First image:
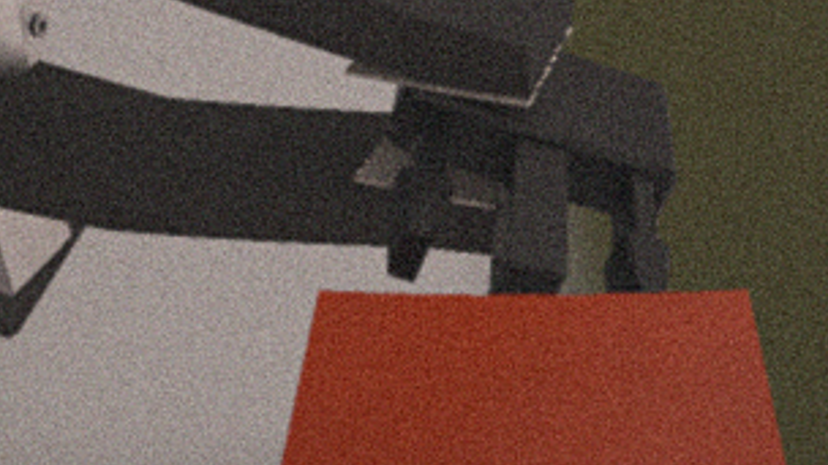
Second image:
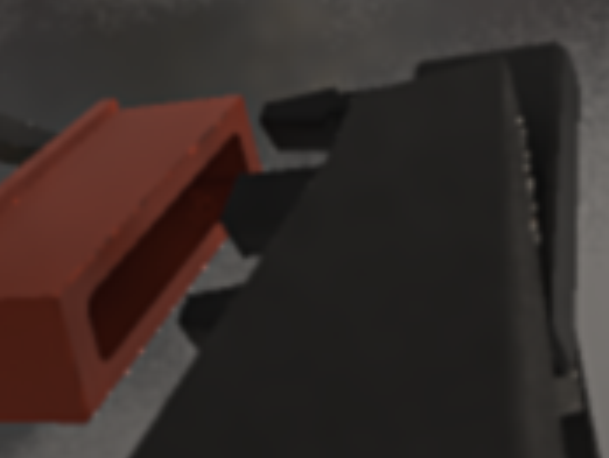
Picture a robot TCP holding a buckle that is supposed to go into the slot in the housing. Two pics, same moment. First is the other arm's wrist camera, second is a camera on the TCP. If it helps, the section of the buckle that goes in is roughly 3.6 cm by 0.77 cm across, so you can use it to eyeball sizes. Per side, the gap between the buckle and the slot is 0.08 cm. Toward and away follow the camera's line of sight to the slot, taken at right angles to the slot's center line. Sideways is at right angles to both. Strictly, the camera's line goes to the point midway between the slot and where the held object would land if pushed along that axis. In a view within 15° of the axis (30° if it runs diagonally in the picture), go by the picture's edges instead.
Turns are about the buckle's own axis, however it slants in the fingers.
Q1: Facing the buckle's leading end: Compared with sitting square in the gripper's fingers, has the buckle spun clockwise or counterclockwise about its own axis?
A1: Clockwise

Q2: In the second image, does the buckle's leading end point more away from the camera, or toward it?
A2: Away

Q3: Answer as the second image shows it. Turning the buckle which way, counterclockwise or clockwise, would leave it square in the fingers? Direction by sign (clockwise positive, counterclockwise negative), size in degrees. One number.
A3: 21
